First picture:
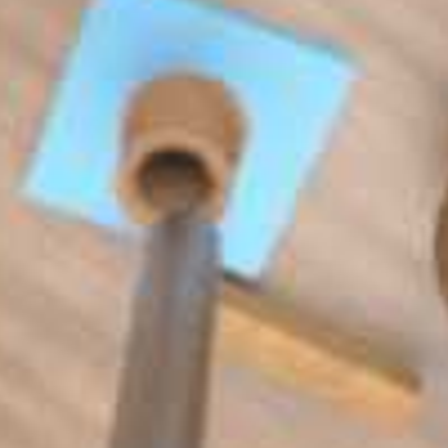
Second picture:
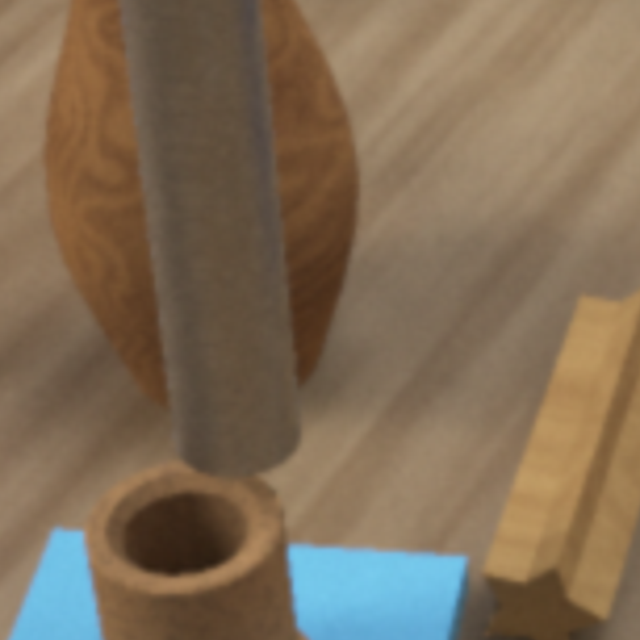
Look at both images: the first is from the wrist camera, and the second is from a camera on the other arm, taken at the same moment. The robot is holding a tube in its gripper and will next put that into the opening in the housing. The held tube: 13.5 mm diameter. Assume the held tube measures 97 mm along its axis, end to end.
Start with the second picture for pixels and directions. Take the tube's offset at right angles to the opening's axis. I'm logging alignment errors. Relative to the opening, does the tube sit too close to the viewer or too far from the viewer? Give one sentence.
It sits too far from the viewer.
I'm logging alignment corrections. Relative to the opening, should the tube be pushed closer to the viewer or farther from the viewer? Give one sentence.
It should be pushed closer to the viewer.
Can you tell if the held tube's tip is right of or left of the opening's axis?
right
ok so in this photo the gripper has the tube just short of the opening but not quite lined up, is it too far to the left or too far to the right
too far to the right
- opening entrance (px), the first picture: (173, 187)
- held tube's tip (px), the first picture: (184, 243)
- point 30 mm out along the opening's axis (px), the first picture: (157, 267)
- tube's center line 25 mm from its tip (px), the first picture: (173, 318)
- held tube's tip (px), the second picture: (238, 438)
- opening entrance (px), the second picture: (183, 522)
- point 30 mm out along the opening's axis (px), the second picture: (149, 300)
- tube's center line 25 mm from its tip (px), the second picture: (217, 247)
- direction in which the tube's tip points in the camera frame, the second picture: [0.05, 0.81, 0.58]
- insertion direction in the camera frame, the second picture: [0.07, 0.80, 0.59]
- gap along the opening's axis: 8.1 mm
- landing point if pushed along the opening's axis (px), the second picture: (246, 495)
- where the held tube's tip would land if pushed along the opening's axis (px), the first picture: (187, 223)
